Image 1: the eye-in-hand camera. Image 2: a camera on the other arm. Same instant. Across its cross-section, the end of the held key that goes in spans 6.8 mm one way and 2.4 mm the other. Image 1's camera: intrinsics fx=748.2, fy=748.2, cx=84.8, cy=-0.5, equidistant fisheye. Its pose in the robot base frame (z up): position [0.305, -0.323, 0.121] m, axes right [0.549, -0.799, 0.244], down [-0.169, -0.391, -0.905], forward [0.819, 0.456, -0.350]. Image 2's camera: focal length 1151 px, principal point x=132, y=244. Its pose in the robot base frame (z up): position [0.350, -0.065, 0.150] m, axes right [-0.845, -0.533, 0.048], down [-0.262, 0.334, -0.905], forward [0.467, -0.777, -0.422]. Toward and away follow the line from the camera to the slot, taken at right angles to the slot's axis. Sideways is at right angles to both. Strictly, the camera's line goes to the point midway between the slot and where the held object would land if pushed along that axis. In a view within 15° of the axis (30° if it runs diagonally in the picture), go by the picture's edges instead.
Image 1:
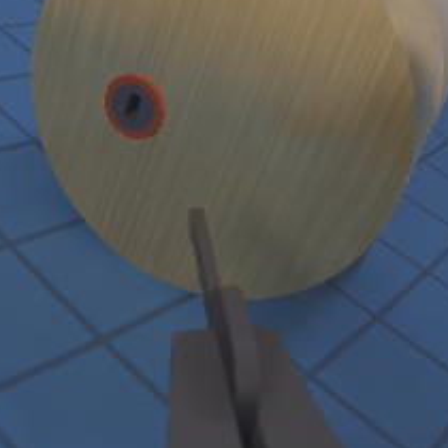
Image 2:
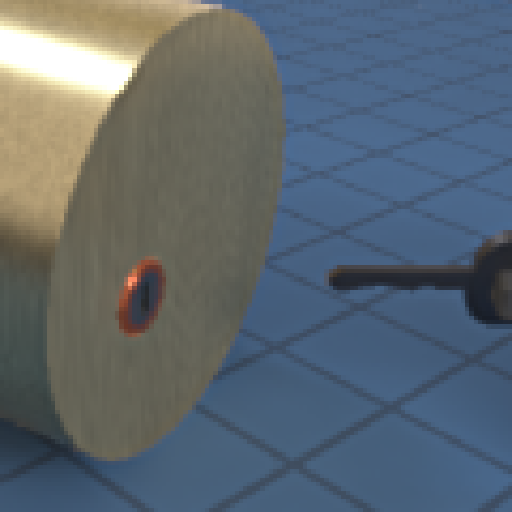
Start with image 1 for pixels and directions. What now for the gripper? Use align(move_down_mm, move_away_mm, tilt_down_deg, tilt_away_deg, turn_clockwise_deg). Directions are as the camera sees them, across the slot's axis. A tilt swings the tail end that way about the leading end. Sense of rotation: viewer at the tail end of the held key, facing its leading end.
align(-28.3, 16.6, -28, 20, 15)
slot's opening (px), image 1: x=132, y=107
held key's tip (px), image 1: x=194, y=213
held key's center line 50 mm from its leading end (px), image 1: x=232, y=394
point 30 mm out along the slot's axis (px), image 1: x=65, y=145
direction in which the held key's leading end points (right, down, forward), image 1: [0.00, -0.33, 0.94]
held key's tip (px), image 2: x=327, y=278
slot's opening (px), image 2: x=145, y=298
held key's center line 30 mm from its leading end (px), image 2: x=457, y=279
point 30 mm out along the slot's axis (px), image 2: x=269, y=340
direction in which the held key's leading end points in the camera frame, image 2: [-1.00, -0.01, -0.04]
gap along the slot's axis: 28.4 mm
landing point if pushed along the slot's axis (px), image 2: x=217, y=245
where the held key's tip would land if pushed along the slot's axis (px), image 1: x=245, y=165
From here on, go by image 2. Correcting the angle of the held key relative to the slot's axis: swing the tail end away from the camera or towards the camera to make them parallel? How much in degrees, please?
towards, 29.9°
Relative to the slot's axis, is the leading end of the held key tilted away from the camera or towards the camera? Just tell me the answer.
towards
